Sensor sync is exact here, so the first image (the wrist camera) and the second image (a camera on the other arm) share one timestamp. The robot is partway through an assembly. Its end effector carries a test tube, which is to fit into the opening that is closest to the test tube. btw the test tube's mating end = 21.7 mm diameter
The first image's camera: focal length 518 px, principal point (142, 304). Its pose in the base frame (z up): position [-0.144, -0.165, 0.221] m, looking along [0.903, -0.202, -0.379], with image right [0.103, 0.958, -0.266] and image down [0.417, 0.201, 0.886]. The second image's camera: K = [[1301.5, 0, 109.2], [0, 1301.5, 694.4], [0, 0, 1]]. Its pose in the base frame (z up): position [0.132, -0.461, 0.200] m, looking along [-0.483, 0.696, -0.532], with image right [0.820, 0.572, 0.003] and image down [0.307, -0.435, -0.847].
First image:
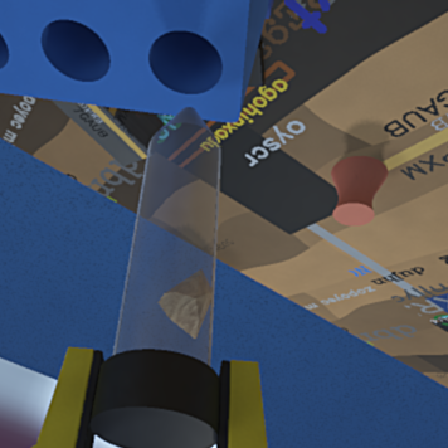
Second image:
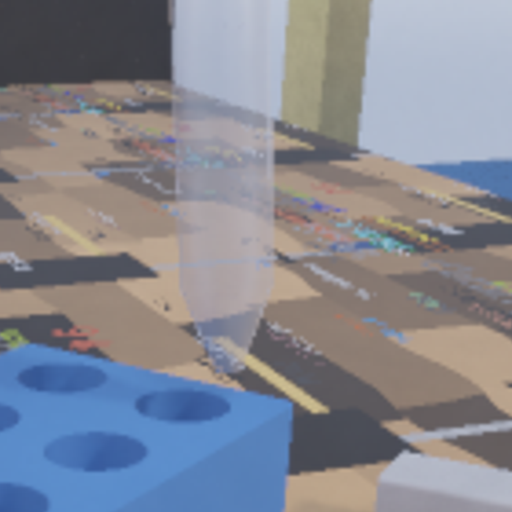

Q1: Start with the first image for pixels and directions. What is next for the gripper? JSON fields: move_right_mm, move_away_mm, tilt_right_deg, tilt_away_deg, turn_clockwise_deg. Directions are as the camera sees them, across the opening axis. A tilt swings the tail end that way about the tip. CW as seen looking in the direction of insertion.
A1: {"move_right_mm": -5.8, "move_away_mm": -9.3, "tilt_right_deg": -6, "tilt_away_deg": 13, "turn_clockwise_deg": 0}
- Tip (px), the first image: (188, 114)
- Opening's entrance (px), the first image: (185, 64)
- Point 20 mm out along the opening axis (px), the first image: (169, 112)
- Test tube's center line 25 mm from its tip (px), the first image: (182, 166)
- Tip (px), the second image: (228, 372)
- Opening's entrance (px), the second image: (182, 405)
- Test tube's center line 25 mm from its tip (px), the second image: (225, 261)
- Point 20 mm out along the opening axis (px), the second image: (185, 323)
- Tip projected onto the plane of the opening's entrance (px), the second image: (226, 410)
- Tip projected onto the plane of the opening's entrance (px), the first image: (195, 92)
